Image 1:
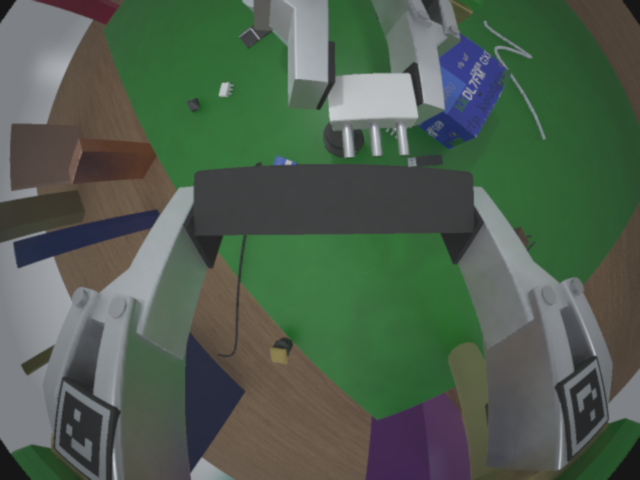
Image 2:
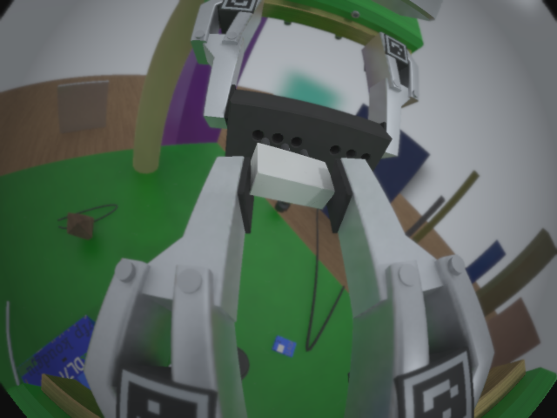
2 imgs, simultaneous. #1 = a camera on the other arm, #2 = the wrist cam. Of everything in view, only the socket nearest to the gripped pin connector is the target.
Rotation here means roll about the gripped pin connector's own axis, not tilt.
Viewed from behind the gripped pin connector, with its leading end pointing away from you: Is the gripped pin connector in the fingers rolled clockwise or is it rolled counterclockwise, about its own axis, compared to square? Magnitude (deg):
21° clockwise

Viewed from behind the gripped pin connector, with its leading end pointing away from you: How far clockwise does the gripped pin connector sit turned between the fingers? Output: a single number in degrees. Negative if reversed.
21
